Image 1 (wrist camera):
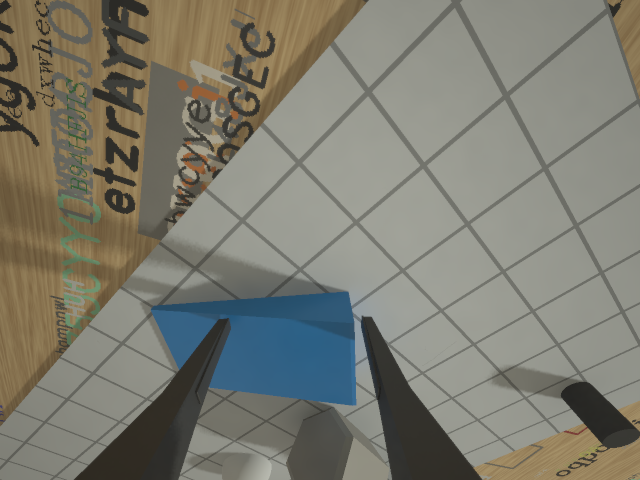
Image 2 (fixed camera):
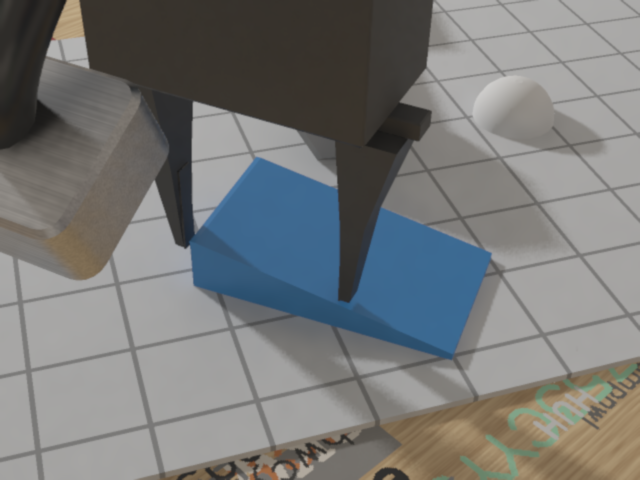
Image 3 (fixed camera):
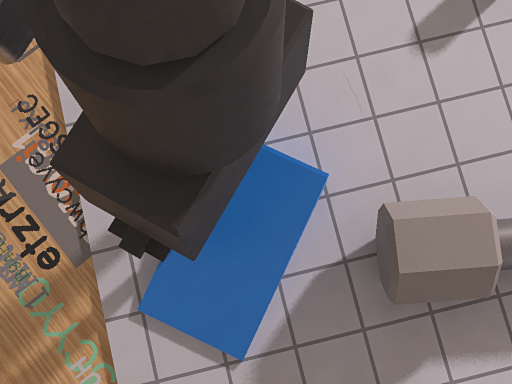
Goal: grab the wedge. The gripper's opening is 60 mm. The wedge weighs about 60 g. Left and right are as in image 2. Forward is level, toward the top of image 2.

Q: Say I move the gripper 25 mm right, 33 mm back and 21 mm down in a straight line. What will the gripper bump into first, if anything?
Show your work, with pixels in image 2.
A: Path of the gripper's tip: (264, 269) to (334, 379)
Height above the table: 12 mm to -9 mm
After 6 mm, a finger hits the wedge at (202, 252).
Answer: The wedge
